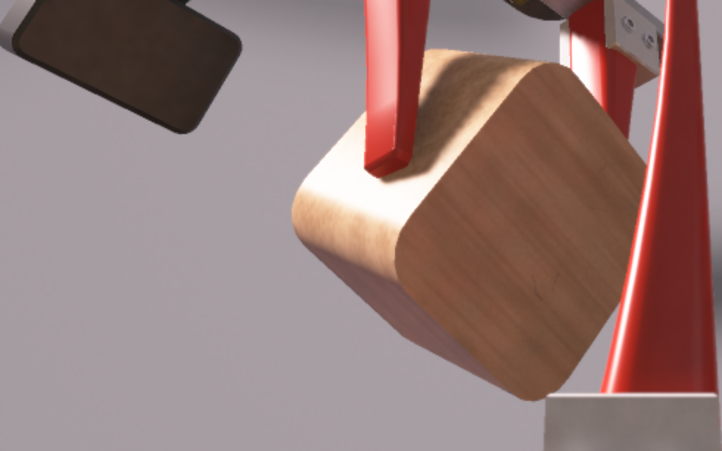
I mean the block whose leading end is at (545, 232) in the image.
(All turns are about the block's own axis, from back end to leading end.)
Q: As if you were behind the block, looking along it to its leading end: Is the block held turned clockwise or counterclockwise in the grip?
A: counterclockwise

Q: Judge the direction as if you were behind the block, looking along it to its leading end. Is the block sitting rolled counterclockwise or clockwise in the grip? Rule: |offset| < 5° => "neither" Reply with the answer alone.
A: counterclockwise

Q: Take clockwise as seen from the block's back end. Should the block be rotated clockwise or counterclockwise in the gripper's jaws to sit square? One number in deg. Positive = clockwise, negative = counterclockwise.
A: 15

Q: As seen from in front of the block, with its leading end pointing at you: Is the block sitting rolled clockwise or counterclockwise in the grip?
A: clockwise
